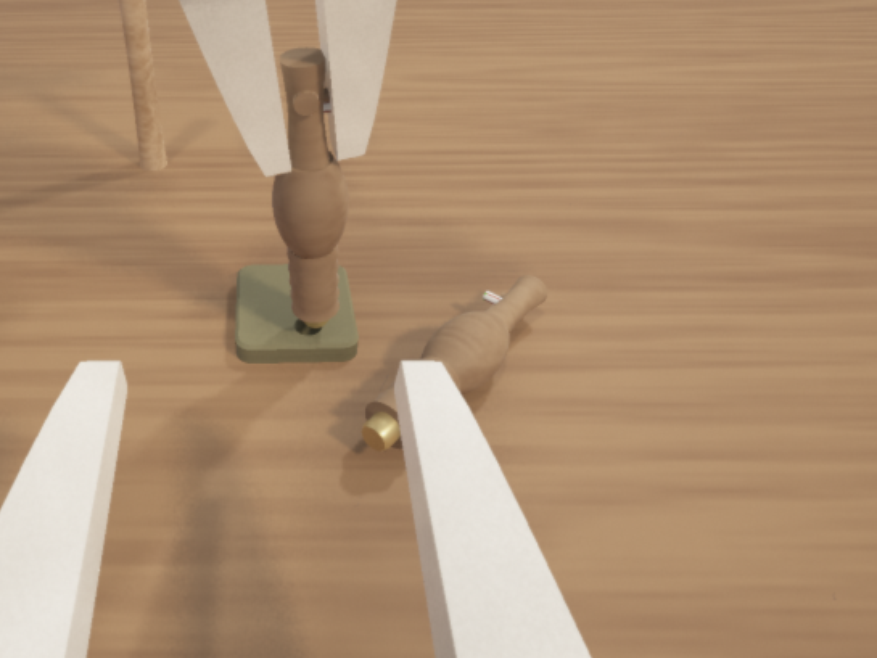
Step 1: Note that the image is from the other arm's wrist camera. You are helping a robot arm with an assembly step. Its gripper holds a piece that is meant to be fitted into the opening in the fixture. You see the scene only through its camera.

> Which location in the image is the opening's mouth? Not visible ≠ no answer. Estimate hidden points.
x=308, y=325
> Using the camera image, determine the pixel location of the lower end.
x=315, y=319
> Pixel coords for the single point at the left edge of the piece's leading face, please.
x=304, y=319
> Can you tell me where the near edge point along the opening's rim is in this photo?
x=307, y=335
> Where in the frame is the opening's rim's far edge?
x=308, y=316
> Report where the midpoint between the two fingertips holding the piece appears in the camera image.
x=311, y=158
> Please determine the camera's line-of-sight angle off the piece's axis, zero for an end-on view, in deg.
44°
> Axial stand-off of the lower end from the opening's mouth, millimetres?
4.4 mm
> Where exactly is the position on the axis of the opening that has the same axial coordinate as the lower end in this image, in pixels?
x=308, y=316
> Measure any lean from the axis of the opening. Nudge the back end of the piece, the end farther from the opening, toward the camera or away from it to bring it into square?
Away from it
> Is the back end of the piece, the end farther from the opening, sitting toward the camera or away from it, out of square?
Toward the camera
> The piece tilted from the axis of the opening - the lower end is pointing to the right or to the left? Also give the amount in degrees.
right, 4°
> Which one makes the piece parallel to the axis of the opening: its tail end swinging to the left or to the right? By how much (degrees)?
right, 4°
